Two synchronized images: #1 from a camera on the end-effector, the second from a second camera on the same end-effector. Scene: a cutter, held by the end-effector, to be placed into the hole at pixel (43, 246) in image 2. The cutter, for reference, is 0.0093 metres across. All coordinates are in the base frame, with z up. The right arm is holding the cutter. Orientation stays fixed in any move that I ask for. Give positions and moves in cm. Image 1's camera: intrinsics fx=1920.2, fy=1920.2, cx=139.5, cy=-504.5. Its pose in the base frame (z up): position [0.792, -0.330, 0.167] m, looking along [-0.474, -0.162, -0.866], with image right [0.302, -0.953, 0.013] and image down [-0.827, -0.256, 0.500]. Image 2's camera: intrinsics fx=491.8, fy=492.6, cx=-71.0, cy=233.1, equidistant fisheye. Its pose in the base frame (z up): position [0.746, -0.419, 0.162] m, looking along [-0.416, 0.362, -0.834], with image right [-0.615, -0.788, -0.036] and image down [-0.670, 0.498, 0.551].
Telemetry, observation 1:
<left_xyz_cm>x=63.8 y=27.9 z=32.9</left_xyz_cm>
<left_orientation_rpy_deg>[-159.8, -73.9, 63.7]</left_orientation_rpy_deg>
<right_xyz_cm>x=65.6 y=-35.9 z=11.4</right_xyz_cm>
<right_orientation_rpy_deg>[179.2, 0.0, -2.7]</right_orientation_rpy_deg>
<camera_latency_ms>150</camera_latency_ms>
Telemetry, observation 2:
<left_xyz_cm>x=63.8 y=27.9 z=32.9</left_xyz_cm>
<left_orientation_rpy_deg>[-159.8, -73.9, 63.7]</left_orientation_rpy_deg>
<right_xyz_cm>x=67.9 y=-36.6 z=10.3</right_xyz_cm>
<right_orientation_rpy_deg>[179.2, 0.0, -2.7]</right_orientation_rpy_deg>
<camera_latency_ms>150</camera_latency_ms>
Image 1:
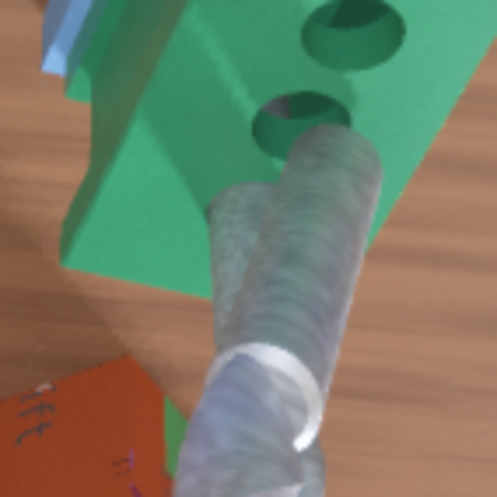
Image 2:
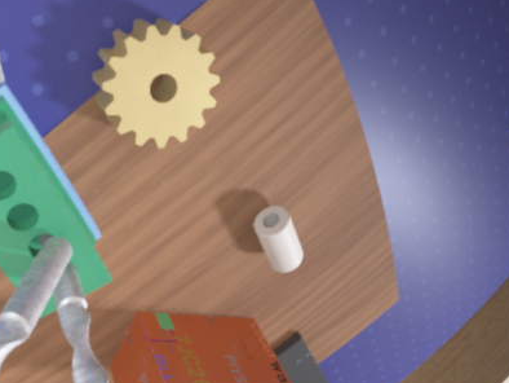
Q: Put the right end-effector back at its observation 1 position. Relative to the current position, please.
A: x=-2.3 y=0.7 z=1.1

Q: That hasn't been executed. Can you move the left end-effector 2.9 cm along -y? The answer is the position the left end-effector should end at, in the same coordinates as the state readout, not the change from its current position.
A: x=63.8 y=25.0 z=32.9

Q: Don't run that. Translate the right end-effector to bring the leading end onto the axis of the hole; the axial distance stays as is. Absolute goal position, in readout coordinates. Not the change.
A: x=68.1 y=-36.2 z=10.3

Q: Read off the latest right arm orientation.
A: [179.2, 0.0, -2.7]
